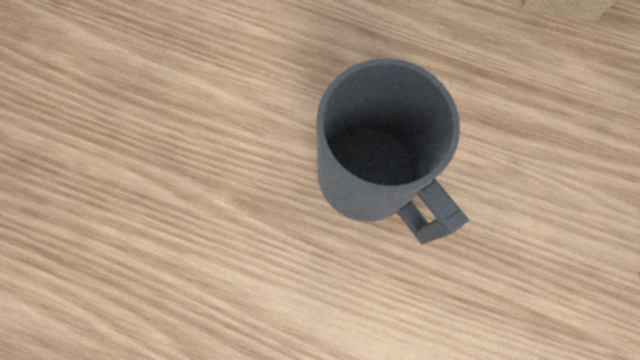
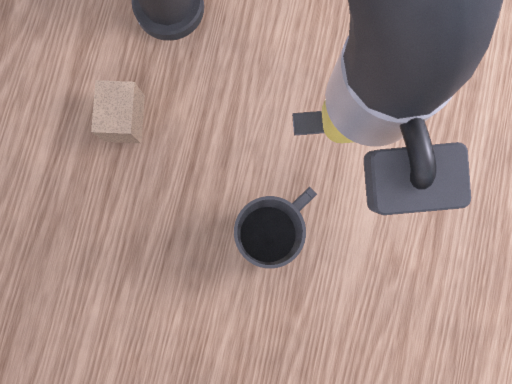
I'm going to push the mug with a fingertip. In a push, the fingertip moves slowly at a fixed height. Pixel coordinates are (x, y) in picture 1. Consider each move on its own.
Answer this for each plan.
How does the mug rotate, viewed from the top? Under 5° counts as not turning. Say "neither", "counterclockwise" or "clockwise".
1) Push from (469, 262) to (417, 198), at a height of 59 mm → neither
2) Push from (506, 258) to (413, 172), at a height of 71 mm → neither
